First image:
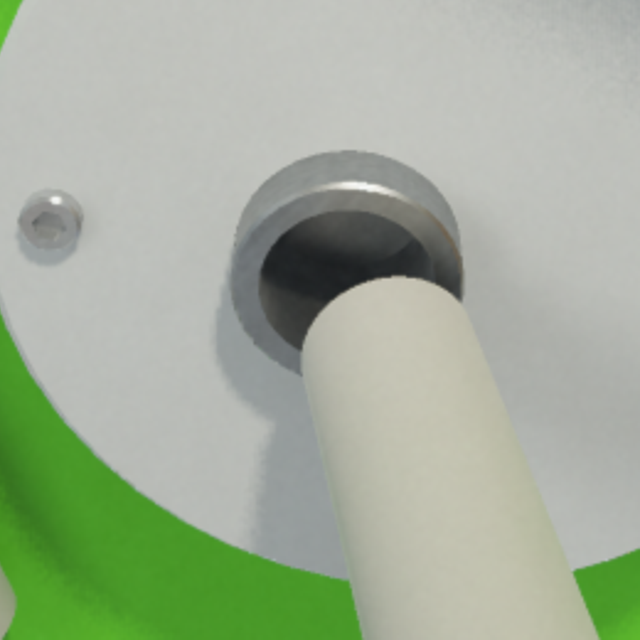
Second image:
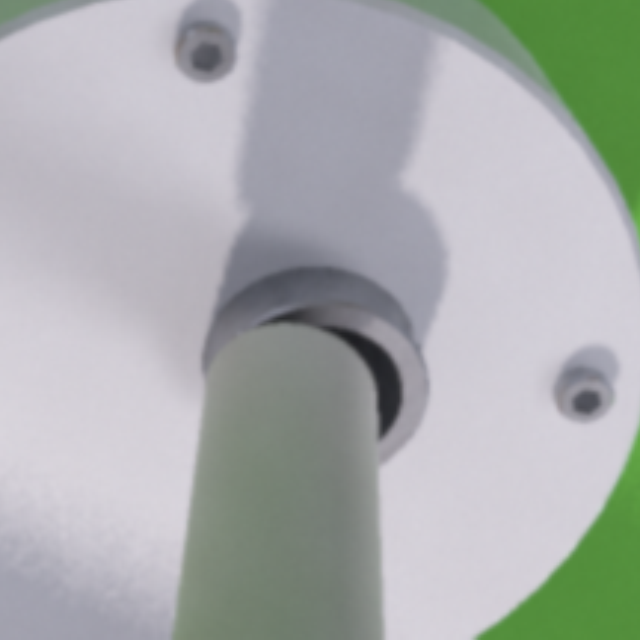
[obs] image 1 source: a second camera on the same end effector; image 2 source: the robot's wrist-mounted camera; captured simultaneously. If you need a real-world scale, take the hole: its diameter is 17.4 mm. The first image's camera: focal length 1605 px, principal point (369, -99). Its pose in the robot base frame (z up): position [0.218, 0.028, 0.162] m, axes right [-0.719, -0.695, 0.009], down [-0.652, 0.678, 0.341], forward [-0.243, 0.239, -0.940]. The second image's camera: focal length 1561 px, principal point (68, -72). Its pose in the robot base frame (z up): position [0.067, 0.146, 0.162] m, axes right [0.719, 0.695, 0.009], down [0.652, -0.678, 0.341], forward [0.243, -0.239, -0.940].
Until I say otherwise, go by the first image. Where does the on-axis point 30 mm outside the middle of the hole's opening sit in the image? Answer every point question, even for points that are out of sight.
(345, 499)

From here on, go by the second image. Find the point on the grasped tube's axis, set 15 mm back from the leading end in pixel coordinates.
(285, 497)

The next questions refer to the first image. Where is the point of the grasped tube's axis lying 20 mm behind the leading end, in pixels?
(433, 495)

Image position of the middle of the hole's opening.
(347, 287)

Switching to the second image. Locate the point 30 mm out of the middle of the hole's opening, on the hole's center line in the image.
(375, 617)

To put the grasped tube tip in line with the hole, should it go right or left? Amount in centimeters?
0.3 cm right

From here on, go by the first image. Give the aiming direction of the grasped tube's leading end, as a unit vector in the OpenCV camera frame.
[-0.18, -0.34, 0.92]

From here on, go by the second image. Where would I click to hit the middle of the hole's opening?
(319, 397)

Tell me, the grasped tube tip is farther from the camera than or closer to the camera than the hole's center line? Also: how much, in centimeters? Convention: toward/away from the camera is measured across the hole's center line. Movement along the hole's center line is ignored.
0.5 cm closer

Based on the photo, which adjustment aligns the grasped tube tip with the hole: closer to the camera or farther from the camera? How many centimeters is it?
0.5 cm farther

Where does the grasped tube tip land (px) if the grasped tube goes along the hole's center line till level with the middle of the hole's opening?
(282, 365)

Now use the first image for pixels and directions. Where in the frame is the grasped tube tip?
(388, 353)

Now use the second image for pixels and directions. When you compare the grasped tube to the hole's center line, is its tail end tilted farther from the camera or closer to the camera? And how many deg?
2.8 degrees closer

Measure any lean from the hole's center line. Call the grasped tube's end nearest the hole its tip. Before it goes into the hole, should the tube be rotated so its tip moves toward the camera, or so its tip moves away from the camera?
It should be rotated so its tip moves toward the camera.

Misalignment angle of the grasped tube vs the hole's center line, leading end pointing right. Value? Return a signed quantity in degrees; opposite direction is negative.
9.4

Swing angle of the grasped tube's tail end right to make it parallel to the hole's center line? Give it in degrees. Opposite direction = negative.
9.4

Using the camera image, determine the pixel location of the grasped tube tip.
(289, 396)

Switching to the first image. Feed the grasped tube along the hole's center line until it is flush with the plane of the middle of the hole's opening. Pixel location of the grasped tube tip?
(387, 321)
